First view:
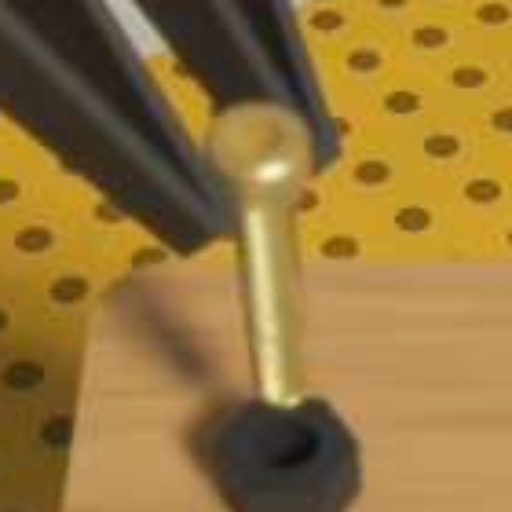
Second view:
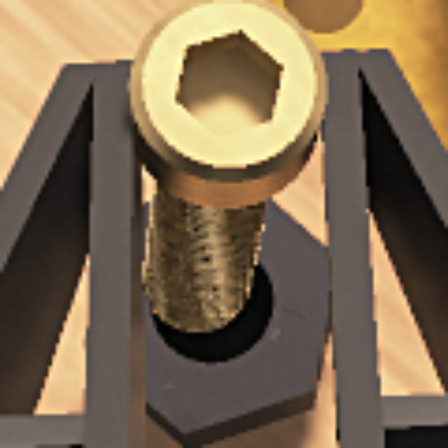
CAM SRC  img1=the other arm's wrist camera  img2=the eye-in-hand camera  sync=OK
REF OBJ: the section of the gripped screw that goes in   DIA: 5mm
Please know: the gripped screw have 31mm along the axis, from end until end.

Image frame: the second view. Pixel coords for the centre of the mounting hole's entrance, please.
(212,301)
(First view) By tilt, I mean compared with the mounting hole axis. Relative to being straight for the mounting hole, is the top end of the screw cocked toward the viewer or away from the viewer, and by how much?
Toward the viewer, 6.6°
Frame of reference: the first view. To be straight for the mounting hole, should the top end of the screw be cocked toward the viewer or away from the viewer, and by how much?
Away from the viewer, 6.6°
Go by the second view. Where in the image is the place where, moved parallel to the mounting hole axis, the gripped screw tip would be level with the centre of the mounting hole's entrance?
(201,306)
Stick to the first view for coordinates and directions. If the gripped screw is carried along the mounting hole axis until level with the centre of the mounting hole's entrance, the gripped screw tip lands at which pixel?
(288,439)
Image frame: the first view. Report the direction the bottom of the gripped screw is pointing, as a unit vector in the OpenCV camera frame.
[-0.09, 0.61, 0.78]
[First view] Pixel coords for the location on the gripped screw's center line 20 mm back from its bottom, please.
(266,232)
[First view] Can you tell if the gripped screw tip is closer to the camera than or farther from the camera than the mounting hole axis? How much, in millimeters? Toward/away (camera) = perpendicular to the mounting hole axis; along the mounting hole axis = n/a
0.5 mm farther
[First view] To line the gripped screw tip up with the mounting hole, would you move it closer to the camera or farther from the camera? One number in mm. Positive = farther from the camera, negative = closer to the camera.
-0.5
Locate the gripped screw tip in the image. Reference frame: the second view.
(196,281)
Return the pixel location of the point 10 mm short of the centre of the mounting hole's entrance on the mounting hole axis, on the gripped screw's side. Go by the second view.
(205,267)
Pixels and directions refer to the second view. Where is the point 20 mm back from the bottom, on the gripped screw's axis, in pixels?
(216,161)
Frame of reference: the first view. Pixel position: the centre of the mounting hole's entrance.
(285,444)
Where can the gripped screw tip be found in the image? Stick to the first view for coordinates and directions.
(283,383)
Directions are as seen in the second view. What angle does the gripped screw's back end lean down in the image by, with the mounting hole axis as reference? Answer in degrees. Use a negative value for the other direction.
-5.2
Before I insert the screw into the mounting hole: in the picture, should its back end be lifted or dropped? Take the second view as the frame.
Dropped
